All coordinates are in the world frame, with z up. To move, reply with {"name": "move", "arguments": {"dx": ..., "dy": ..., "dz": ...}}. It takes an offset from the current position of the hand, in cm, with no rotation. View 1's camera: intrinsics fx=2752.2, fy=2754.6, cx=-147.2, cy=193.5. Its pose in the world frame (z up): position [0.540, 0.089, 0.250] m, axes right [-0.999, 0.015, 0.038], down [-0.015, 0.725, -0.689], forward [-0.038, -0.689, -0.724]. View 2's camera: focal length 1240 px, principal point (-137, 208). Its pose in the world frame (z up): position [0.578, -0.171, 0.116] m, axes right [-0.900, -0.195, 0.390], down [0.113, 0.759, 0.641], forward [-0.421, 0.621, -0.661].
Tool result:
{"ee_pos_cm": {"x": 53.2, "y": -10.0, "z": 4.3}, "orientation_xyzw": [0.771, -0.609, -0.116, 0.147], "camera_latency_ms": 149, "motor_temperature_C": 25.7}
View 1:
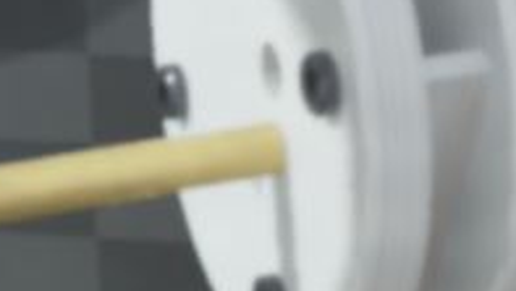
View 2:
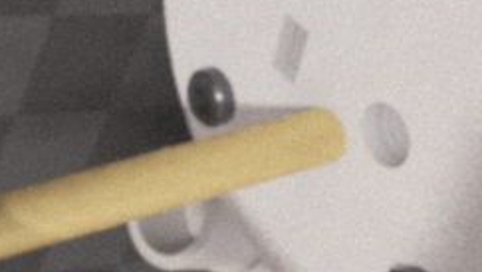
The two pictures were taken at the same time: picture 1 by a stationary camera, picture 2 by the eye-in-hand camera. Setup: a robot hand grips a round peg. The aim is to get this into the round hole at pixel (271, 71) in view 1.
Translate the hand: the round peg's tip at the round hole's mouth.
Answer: {"name": "move", "arguments": {"dx": 0.1, "dy": -0.5, "dz": 0.6}}
